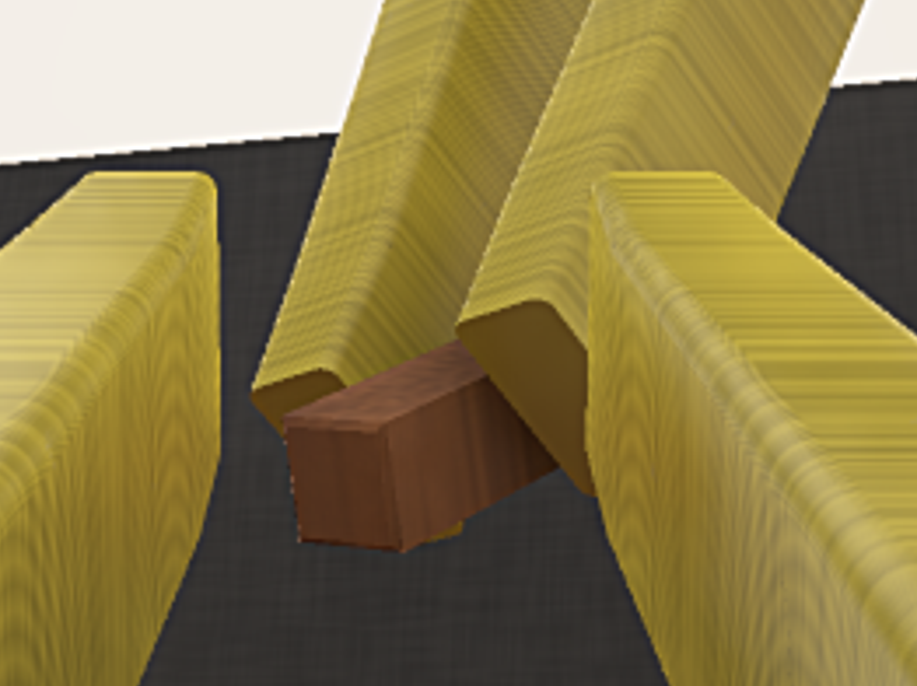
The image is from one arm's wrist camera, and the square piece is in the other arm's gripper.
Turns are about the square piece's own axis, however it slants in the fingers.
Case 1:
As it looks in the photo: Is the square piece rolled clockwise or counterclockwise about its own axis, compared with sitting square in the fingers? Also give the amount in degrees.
clockwise, 15°
